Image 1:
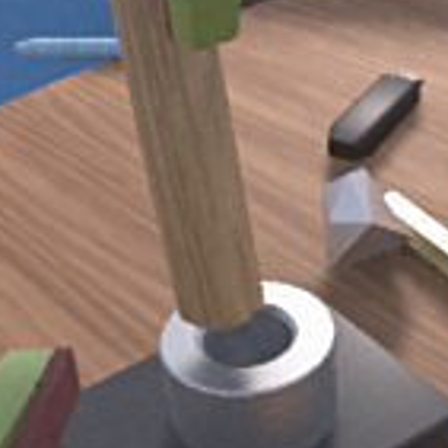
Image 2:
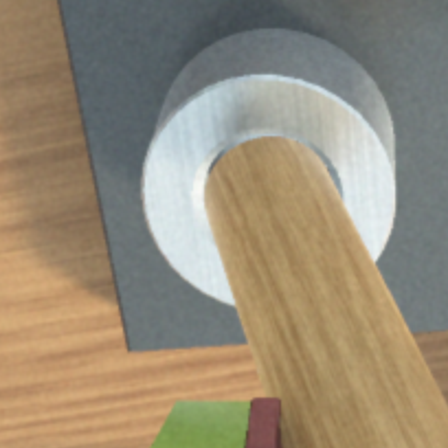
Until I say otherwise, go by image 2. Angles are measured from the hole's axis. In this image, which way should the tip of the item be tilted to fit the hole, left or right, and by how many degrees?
Right, 13 degrees
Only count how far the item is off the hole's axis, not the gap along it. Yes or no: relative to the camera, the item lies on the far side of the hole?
No
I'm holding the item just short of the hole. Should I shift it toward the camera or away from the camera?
I should shift it away from the camera.
